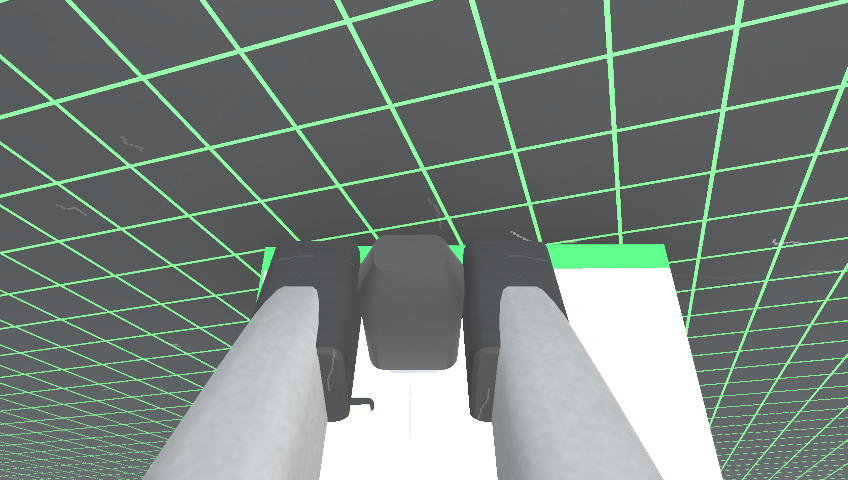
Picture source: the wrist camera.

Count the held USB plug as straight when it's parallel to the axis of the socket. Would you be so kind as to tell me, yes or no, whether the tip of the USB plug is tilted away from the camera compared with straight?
No
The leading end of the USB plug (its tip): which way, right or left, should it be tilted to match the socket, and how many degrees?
Right, 1.9°
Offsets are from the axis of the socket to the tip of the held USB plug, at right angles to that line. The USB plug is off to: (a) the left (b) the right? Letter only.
b
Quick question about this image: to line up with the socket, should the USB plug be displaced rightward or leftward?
It should be displaced leftward.
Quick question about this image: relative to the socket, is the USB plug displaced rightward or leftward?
It's displaced rightward.
